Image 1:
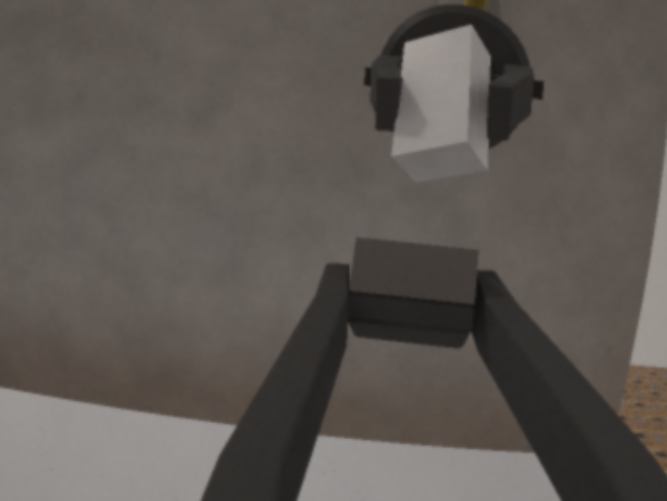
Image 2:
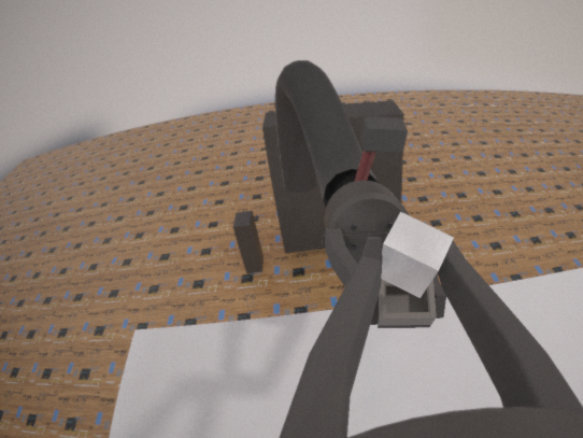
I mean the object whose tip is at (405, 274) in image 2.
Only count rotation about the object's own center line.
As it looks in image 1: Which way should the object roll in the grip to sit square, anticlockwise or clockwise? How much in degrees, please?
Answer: Clockwise, 25.4°

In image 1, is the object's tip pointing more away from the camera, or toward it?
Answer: Toward

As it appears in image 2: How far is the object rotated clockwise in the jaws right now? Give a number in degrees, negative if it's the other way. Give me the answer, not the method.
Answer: 25.4

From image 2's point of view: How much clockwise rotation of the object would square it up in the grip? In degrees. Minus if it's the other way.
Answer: -25.4
